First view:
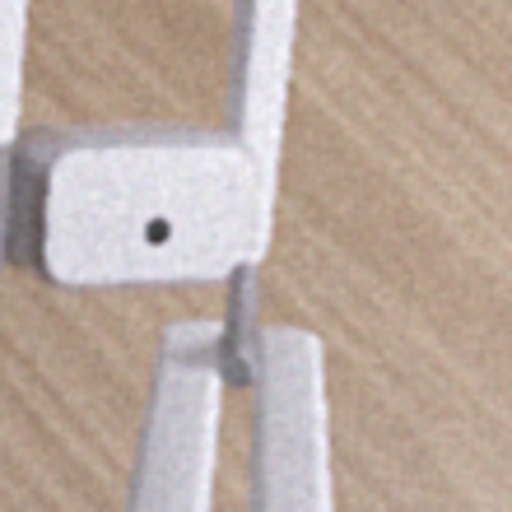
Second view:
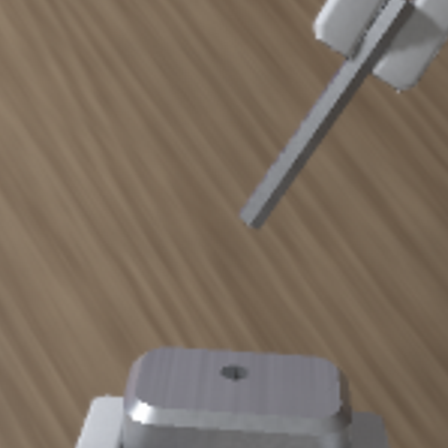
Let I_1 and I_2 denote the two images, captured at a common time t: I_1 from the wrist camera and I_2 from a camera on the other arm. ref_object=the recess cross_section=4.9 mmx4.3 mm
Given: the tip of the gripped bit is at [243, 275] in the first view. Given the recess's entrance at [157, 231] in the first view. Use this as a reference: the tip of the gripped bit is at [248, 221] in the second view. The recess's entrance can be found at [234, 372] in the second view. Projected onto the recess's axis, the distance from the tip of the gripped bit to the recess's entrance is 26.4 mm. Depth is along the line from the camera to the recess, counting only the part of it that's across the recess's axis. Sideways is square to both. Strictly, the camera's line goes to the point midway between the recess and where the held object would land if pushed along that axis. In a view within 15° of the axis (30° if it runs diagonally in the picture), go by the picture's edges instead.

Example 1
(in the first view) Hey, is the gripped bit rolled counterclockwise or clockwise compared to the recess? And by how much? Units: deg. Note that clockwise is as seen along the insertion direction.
Hard to tell from this view: probably between 23° clockwise and 13° counterclockwise. A closer look or another angle would help.

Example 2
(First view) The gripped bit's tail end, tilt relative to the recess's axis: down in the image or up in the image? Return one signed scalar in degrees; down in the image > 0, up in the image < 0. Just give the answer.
13

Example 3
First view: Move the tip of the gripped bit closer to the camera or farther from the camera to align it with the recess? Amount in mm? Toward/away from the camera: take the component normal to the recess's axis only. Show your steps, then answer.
The first view: leading end at [243, 275], recess at [157, 231]
The second view: leading end at [248, 221], recess at [234, 372]
Let g be the gap along the axis, d the offset away from the first view's camera, and s the offset downward in the first view
s ≈ 1.1 mm
In the first view it looks 12.2 mm out along the axis: 0.48 g + 0.88 d = 12.2
In the second view it looks 23.0 mm out along the axis: 0.85 g + 0.2 d + 0.48 s = 23.0
Solving: g = 26.6 mm, d = -0.6 mm
So: 0.6 mm farther

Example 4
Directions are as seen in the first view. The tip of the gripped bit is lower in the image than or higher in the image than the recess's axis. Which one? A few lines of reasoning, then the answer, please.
Leading end at [243, 275], recess at [157, 231]
Gap along the axis ≈ 26.4 mm
Pushed straight in, it lands at [151, 237]
Its miss has a component of 7.6 px down in the image
Scale that way ≈ 7.17 px/mm
Offset = 7.6 / 7.17 = 1.1 mm
So: Lower

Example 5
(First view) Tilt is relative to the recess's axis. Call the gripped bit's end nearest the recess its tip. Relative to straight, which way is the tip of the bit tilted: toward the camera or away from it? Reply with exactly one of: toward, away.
away

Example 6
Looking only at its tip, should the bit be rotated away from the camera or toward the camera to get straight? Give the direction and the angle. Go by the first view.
Toward the camera, 27°
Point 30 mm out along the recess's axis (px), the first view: [264, 274]
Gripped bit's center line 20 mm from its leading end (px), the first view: [240, 317]
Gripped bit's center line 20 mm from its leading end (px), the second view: [321, 117]
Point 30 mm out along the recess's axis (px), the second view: [243, 202]
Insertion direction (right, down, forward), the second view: [-0.04, 0.93, 0.36]
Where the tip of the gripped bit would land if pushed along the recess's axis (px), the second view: [240, 370]
